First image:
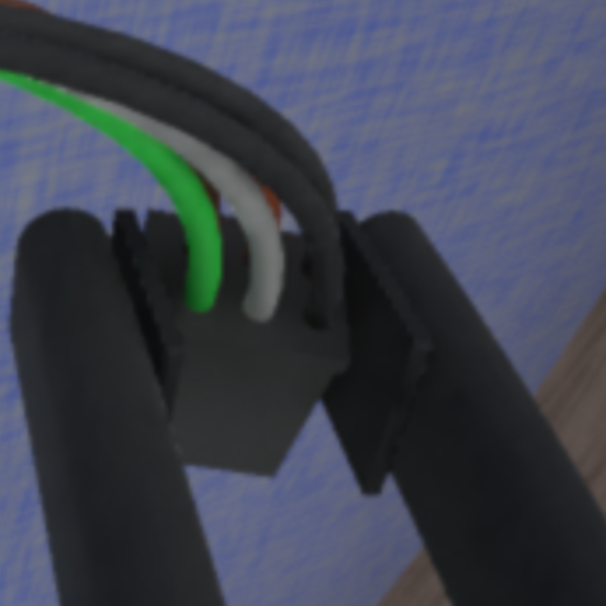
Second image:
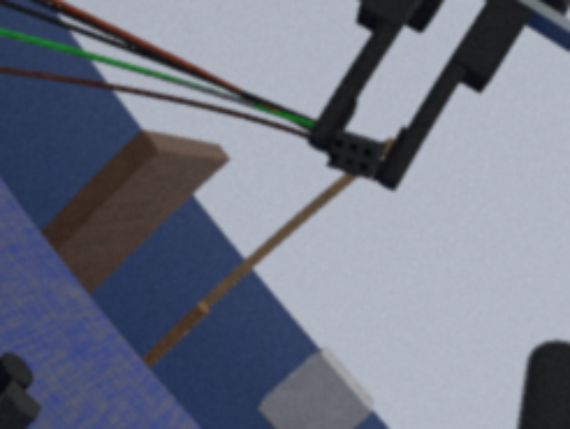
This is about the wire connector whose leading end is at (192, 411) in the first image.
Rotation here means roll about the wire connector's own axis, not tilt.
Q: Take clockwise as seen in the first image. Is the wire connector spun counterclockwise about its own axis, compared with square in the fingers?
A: no
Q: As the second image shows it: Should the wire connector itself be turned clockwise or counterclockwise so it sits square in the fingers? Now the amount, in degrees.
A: clockwise, 11 degrees
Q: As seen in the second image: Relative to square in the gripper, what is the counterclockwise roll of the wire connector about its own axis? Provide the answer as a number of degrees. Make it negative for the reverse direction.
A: 11
